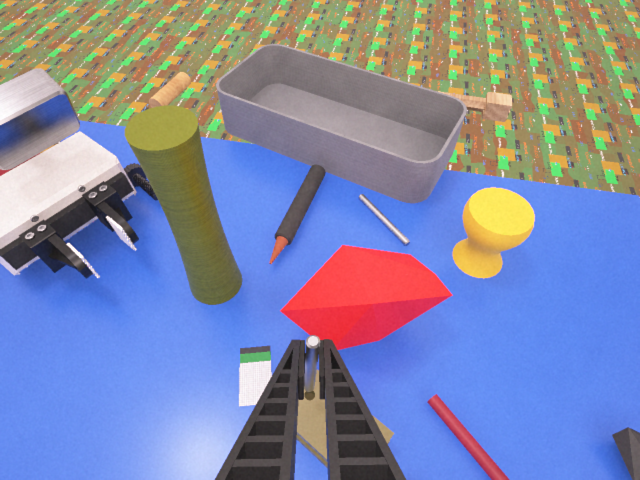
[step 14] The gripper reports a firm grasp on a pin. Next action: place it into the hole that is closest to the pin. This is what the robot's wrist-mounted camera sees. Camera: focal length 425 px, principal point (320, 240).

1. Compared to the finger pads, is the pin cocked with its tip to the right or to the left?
Left
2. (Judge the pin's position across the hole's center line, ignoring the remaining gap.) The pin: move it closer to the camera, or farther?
Farther
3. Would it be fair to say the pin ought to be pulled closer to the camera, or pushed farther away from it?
pushed
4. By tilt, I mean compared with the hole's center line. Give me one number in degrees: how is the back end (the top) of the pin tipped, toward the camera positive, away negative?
+2°
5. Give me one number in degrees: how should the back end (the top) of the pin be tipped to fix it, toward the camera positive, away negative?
-2°
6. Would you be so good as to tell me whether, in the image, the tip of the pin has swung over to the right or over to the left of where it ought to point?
It has swung 2° over to the left.
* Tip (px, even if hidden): (308, 386)
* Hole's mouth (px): (309, 394)
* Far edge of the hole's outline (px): (309, 389)
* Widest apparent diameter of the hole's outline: 11 px
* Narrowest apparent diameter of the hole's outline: 11 px
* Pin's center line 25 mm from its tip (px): (310, 370)
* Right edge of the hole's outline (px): (315, 394)
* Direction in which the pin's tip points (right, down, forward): [-0.05, 0.58, 0.81]
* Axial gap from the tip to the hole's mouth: 20.6 mm
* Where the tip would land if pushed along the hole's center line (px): (309, 399)
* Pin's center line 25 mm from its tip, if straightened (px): (308, 368)
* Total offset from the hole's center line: 2.5 mm
